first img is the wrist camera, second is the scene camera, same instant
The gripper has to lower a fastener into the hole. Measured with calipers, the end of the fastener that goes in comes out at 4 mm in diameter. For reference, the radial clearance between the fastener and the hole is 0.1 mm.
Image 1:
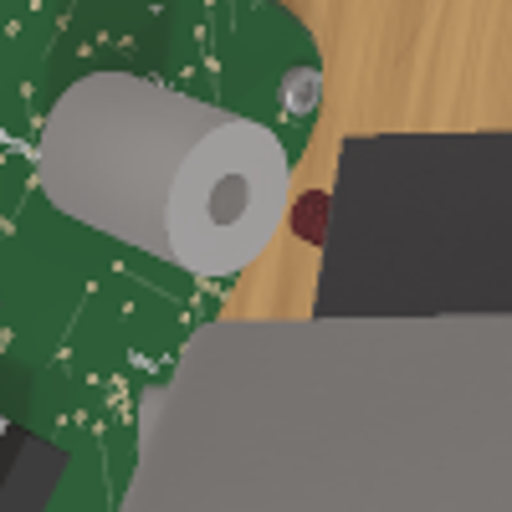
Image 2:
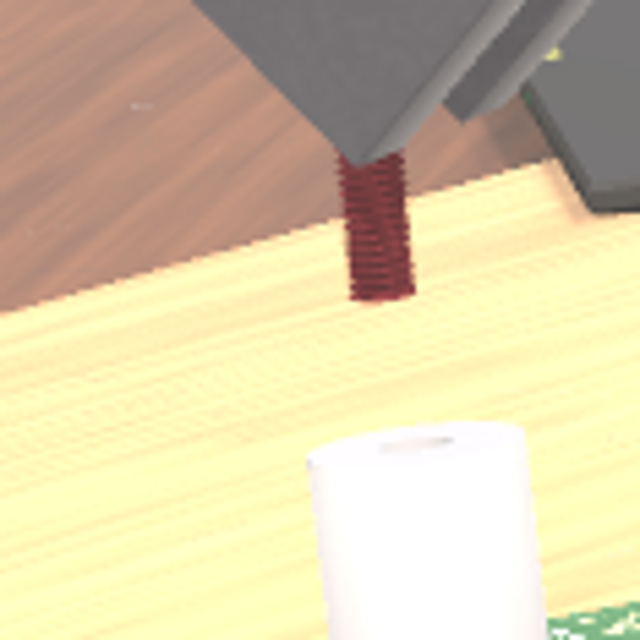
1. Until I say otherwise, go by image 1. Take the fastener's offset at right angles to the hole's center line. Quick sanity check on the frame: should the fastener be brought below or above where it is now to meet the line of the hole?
Below
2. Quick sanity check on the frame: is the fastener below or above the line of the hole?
Above
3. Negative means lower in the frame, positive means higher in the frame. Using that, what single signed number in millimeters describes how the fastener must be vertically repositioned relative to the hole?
-1.3 mm
